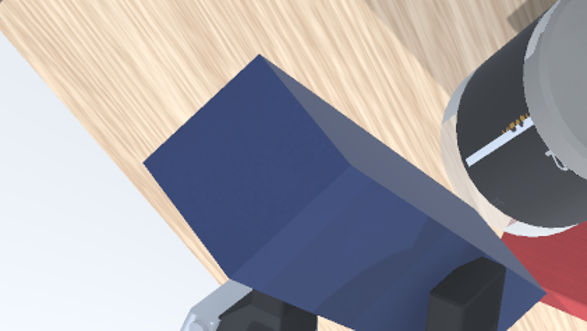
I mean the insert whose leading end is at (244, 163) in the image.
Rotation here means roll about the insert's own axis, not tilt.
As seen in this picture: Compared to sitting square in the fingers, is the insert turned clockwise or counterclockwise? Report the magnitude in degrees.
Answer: 26° clockwise
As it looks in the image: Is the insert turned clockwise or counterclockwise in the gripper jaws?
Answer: Clockwise
